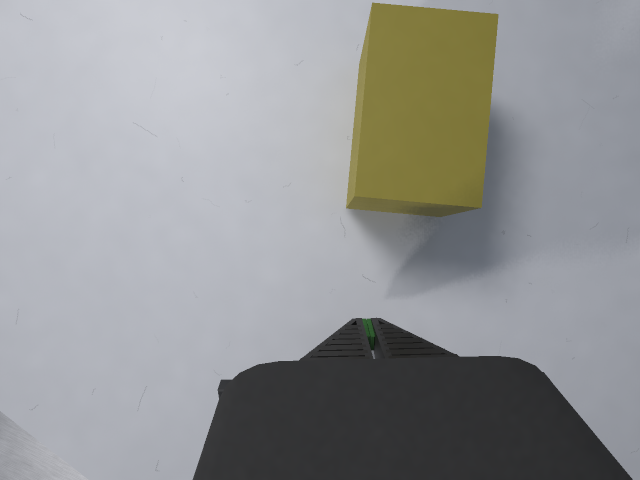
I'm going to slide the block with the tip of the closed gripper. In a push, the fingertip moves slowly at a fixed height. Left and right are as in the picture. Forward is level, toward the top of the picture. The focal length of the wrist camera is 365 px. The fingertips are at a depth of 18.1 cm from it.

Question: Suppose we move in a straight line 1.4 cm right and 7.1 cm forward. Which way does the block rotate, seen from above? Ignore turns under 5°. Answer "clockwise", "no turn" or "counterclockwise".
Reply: no turn
